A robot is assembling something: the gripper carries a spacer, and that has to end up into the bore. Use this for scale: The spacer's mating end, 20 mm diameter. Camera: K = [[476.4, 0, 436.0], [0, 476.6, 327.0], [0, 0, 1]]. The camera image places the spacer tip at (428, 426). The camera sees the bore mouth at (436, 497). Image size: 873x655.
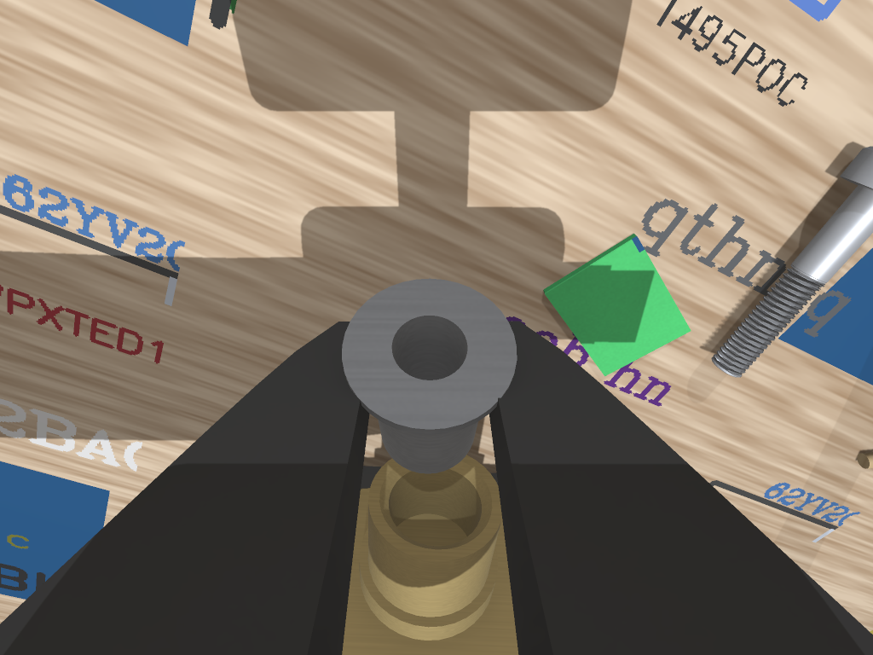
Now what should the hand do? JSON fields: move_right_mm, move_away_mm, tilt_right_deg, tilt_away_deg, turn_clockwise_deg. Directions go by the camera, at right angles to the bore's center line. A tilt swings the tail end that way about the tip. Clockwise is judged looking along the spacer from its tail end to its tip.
{"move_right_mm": 3.4, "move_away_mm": -6.0, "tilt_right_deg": 1, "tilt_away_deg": 24, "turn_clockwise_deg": 0}
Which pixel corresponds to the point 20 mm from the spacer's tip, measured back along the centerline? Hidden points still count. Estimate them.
(429, 383)
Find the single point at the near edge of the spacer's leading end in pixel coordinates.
(422, 473)
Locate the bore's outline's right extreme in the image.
(482, 502)
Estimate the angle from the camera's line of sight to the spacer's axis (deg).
21.8
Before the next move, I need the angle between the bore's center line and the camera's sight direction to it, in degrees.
38.1
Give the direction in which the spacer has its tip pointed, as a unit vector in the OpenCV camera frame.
[-0.02, 0.55, 0.83]
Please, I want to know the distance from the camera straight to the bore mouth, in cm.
11.0 cm
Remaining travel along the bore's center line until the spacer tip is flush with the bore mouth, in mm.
15 mm
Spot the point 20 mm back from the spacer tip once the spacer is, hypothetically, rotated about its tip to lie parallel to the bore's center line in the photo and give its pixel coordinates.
(435, 349)
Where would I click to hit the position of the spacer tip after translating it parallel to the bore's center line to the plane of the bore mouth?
(423, 473)
